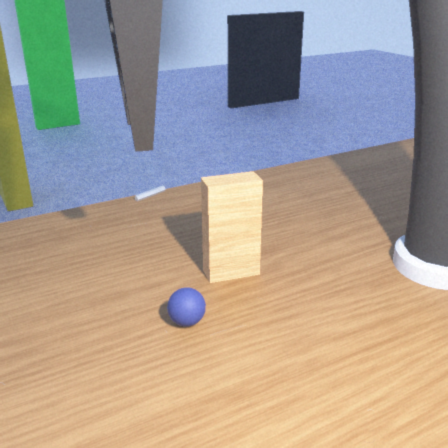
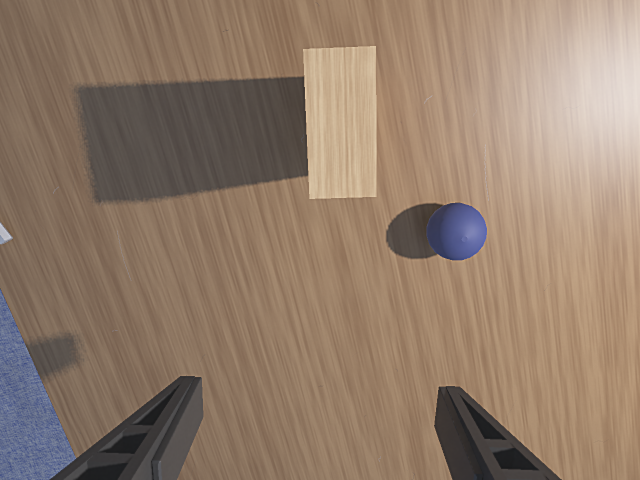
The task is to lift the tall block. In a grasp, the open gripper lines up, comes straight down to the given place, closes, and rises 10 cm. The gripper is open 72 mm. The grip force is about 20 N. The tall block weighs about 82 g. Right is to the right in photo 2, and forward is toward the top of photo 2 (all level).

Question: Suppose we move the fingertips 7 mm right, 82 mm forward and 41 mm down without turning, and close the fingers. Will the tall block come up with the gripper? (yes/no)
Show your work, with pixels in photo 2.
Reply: Open fingertips: [240, 121] and [446, 128]
Their height above the table: 108 mm
Way in: clear.
Between the pads: nothing. They close 6 mm short of it.
Answer: no

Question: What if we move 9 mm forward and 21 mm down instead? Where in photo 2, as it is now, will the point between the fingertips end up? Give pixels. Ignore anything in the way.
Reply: [320, 342]

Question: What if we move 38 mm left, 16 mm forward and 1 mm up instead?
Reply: [191, 356]

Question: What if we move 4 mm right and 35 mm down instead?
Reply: [332, 345]

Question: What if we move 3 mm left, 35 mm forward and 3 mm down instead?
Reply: [308, 290]
